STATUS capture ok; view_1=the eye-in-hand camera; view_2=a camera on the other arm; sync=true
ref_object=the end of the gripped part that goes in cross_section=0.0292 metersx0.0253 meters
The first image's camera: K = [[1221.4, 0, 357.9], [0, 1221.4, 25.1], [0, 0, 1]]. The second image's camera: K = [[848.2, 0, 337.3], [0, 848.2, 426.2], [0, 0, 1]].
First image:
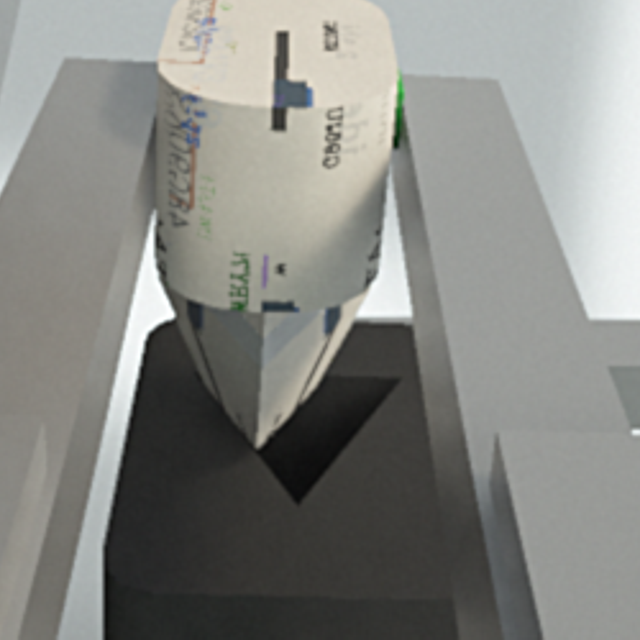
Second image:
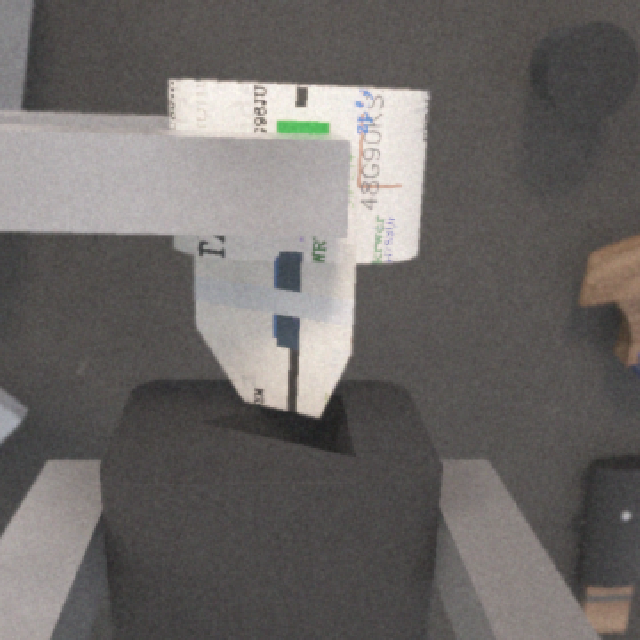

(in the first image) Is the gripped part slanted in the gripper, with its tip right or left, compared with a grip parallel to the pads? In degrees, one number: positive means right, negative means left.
-0.2
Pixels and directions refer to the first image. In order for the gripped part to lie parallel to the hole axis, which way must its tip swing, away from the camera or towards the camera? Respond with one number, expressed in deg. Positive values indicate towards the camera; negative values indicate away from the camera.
-0.6
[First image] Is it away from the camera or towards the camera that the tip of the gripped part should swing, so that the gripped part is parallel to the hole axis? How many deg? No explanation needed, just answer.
0.6 degrees away
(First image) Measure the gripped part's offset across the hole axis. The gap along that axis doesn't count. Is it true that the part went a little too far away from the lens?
No
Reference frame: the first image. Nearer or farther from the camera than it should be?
nearer
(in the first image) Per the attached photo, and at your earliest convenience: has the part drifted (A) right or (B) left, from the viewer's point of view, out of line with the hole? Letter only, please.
B
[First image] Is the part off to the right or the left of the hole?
It's off to the left.
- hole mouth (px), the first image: [298, 414]
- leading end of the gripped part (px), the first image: [258, 405]
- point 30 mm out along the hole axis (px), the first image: [311, 218]
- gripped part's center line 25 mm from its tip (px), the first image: [268, 241]
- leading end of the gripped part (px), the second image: [292, 401]
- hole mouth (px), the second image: [298, 422]
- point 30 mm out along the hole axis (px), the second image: [301, 249]
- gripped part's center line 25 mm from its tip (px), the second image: [296, 262]
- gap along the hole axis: 1.8 mm
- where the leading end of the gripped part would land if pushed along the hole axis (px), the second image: [292, 411]
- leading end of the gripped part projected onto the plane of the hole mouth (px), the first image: [258, 417]
